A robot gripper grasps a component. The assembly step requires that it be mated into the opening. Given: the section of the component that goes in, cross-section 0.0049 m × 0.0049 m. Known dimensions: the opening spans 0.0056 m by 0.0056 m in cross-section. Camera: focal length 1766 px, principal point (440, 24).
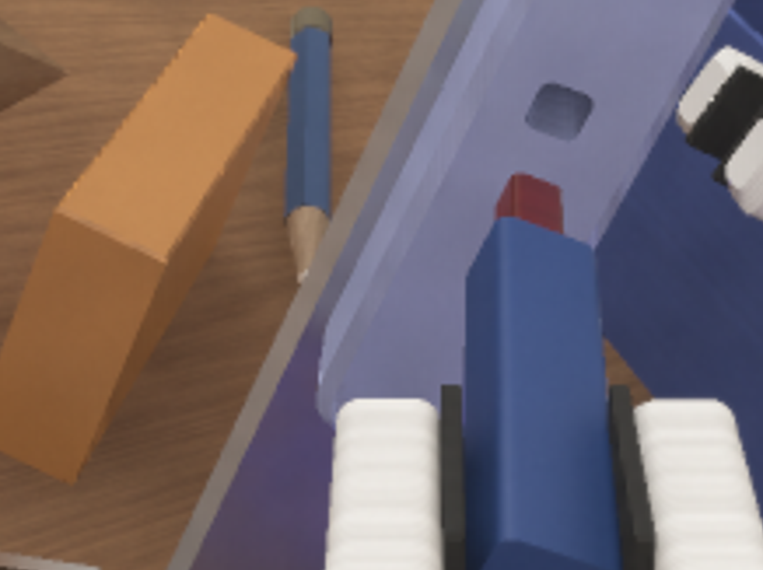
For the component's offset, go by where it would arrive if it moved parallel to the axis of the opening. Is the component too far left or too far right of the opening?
left
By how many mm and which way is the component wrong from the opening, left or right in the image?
3.2 mm left
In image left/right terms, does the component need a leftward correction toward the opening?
No
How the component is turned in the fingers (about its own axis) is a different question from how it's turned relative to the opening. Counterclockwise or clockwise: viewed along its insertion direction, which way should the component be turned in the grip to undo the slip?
It should be turned counterclockwise in the grip.
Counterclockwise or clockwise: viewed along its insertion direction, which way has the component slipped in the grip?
It has slipped clockwise in the grip.
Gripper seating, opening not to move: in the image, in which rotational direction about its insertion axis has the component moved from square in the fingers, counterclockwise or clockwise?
Clockwise
